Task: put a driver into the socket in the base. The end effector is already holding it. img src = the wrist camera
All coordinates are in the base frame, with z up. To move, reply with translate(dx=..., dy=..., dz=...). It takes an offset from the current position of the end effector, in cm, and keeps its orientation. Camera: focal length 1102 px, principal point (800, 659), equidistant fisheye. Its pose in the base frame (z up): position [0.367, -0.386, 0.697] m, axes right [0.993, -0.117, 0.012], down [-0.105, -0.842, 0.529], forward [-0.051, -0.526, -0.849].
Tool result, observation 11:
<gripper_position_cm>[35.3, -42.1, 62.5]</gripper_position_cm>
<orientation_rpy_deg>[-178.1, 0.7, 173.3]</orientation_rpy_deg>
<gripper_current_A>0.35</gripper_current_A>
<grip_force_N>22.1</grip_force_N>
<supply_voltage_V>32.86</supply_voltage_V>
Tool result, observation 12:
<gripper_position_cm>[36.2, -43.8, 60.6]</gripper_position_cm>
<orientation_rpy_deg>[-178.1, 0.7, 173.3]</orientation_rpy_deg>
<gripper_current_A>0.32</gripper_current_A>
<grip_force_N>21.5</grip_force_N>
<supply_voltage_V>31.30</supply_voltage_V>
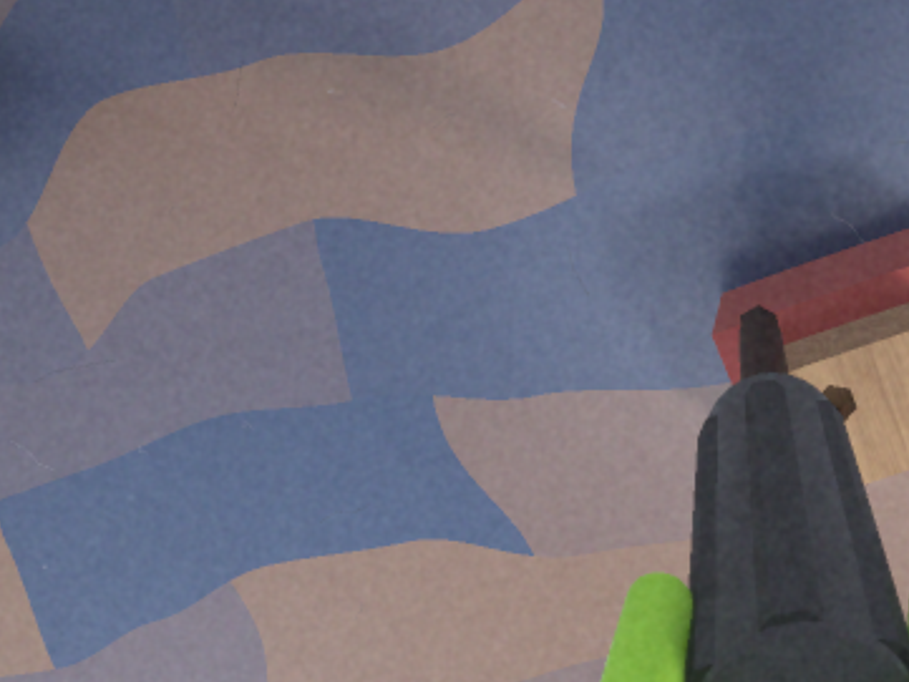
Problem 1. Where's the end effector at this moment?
[36.2, -43.8, 60.6]
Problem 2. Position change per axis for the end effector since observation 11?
[0.9, -1.7, -1.9]
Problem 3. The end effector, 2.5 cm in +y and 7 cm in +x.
translate(dx=7.0, dy=2.5, dz=0.0)
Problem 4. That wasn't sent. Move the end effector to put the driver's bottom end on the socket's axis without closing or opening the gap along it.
translate(dx=1.3, dy=-1.9, dz=0.0)
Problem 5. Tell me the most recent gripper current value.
0.32 A
